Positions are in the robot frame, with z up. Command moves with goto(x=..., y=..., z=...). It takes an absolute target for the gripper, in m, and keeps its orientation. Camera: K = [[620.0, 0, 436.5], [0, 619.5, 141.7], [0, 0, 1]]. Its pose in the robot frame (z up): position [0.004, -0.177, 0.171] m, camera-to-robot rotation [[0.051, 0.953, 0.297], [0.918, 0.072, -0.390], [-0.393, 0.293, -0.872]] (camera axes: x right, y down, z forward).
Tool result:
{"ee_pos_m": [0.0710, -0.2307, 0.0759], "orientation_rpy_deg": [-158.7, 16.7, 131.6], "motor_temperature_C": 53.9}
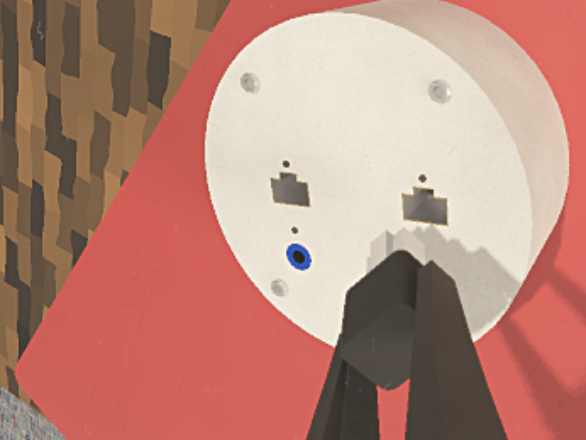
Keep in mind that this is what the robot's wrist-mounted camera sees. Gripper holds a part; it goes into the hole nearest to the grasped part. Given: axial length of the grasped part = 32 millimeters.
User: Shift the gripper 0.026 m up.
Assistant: goto(x=0.0710, y=-0.2307, z=0.1019)
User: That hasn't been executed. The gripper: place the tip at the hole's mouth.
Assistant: goto(x=0.0681, y=-0.2309, z=0.0588)
